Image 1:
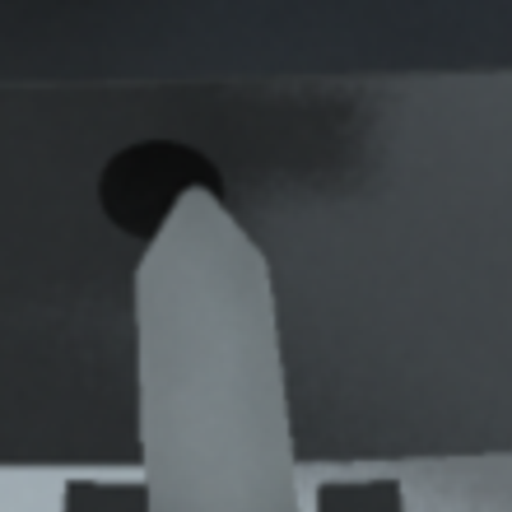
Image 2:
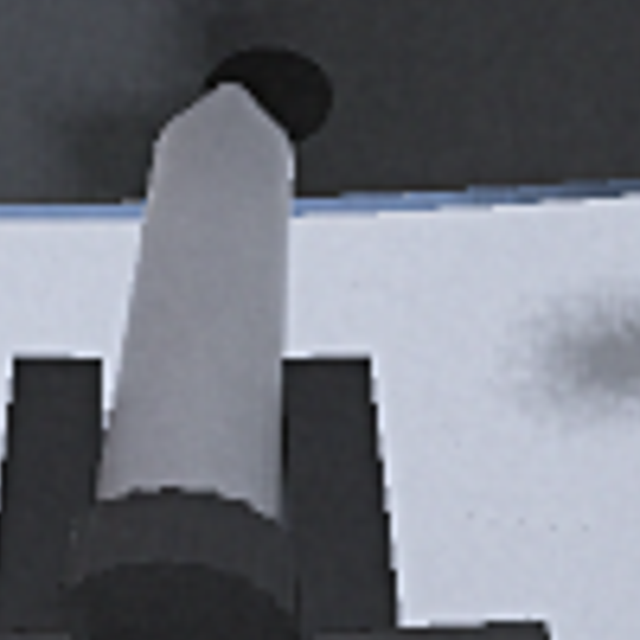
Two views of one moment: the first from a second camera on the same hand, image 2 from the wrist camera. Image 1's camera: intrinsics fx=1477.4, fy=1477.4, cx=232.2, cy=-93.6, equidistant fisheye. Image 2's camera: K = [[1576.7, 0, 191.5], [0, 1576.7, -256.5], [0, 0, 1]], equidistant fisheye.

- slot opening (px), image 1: (161, 192)
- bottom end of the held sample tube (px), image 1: (196, 200)
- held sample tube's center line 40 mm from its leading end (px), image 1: (216, 442)
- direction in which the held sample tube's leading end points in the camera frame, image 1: [-0.07, -0.51, 0.86]
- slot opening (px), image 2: (266, 100)
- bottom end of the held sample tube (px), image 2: (230, 96)
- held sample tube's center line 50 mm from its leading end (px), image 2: (202, 365)
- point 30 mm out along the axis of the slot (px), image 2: (276, 268)
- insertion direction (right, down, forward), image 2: [0.00, -0.42, 0.91]
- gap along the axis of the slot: 0.4 mm
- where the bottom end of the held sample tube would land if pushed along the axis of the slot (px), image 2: (230, 95)
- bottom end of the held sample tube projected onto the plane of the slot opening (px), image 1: (196, 198)
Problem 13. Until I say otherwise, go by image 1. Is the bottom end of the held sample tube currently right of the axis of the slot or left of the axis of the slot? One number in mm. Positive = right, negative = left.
4.5
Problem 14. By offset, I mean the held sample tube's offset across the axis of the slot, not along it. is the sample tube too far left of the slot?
no
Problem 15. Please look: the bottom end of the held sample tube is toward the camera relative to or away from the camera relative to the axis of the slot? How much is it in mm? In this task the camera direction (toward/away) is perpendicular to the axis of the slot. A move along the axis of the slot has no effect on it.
away, 0.7 mm
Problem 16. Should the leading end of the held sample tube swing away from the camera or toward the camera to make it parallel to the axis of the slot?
away
